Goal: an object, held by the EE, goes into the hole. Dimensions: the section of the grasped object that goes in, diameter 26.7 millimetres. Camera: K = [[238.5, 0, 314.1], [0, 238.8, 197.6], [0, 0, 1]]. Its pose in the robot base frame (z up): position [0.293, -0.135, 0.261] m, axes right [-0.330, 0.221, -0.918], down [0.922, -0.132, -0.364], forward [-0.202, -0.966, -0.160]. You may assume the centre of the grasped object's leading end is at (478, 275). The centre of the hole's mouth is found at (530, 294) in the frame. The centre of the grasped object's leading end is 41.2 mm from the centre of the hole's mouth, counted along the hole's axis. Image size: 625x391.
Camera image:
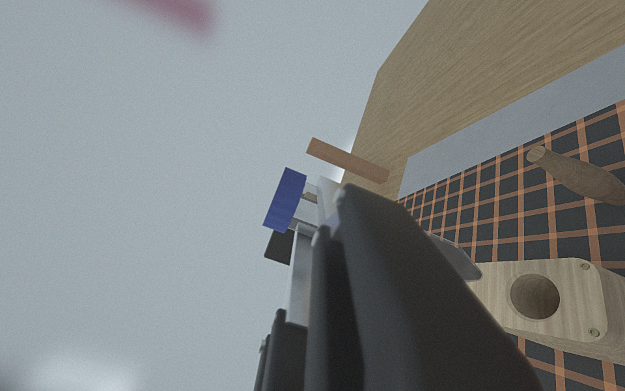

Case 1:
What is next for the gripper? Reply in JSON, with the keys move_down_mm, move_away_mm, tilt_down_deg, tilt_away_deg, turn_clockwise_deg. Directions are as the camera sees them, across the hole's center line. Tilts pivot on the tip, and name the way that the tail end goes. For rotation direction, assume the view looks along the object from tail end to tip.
{"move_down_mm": -0.6, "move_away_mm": -0.2, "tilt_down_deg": 0, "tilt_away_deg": 0, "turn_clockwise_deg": 0}
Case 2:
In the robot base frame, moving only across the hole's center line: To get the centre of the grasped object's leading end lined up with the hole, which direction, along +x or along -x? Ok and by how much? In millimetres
-x, 0.6 mm
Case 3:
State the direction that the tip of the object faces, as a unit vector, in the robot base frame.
[0.00, 0.00, -1.00]
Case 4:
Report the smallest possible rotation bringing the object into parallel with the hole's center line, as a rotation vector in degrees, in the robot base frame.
[0, 0, 0]
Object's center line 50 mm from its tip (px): (409, 248)
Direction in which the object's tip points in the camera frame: [0.92, 0.37, 0.16]
